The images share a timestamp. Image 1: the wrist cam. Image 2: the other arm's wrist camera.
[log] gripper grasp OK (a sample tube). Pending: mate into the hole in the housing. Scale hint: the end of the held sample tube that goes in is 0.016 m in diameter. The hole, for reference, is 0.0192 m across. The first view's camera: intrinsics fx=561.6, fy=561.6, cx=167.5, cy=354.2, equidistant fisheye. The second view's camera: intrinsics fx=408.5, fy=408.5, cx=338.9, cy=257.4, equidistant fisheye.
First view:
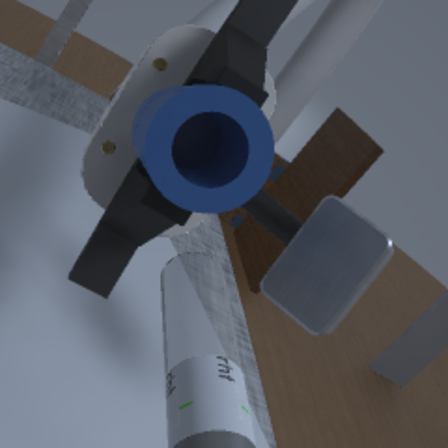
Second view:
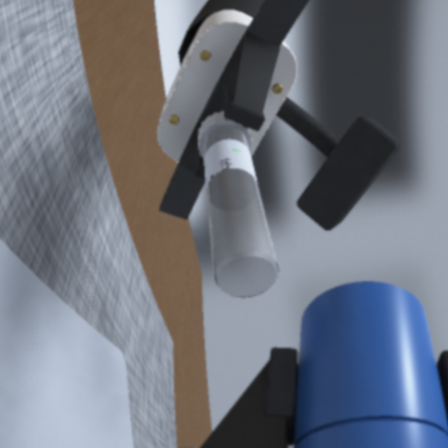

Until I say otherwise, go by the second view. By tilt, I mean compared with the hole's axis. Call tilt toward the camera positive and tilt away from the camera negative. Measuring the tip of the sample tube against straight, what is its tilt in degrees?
-5°
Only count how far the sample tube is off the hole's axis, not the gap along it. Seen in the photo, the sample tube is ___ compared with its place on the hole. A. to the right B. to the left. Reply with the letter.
B
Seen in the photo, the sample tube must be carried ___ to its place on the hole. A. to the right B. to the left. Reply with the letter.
A
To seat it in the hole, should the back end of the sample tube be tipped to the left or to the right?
right
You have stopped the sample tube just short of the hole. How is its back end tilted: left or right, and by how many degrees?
Left, 17°
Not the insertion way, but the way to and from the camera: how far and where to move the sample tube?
11.6 mm farther from the camera
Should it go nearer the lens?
No
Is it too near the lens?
Yes
